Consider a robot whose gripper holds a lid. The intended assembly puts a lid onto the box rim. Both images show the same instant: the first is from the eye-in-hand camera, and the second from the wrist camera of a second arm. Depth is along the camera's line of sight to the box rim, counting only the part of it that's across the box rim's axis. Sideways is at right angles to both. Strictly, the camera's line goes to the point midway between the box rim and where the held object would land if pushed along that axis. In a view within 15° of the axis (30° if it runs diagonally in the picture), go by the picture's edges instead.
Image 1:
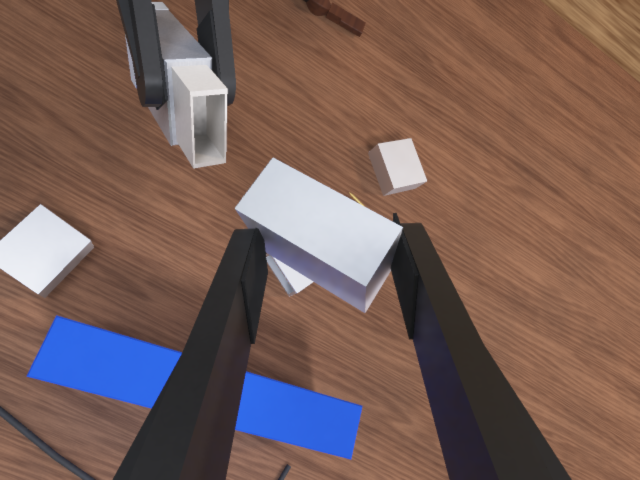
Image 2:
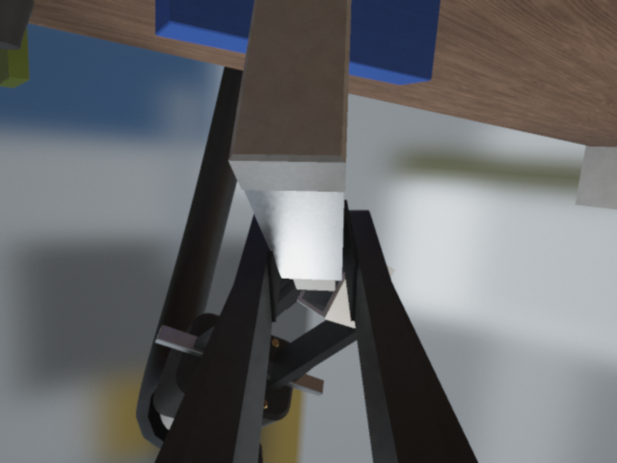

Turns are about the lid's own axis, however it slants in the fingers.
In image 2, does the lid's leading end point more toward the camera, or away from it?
toward

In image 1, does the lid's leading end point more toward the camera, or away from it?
away

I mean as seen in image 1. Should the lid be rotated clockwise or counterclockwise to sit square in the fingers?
clockwise
